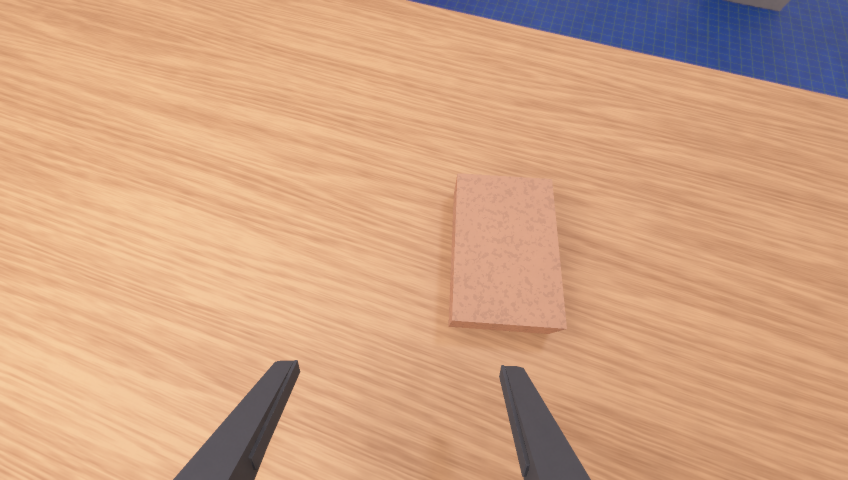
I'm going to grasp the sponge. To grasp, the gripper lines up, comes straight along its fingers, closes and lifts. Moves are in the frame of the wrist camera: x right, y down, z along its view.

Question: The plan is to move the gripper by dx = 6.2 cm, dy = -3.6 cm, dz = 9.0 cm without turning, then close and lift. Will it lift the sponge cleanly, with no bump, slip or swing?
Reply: Yes.

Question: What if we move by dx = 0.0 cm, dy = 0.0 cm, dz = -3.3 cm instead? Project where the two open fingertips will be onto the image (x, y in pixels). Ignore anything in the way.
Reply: (257, 408) and (525, 415)

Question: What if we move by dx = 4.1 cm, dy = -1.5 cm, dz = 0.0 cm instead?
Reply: (396, 330) and (597, 335)

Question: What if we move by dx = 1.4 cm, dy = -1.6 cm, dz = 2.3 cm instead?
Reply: (346, 314) and (517, 318)

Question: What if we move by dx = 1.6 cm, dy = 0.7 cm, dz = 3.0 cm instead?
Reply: (353, 357) and (517, 361)
